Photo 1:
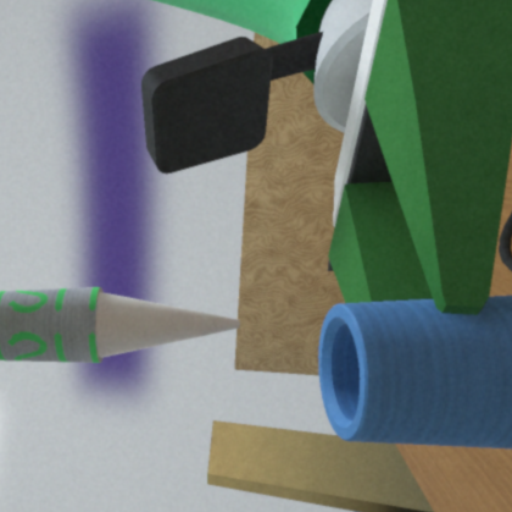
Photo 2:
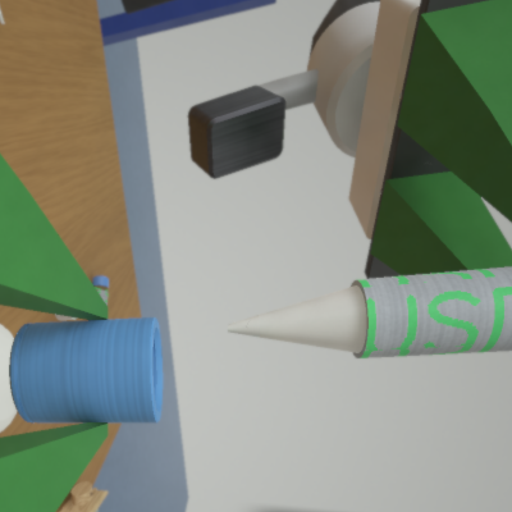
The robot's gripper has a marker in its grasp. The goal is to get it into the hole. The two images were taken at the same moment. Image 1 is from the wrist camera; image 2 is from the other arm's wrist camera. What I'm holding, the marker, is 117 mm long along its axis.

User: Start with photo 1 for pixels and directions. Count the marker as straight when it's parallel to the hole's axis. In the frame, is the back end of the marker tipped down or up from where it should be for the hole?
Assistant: up
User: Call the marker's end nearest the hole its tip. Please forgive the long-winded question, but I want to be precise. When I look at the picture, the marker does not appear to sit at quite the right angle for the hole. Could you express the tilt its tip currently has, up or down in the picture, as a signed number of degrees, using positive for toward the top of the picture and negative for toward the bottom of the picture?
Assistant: -1.9°
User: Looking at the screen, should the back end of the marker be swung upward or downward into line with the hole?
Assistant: downward
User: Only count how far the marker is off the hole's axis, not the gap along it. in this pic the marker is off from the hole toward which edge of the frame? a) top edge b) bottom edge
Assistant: a
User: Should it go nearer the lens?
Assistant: No
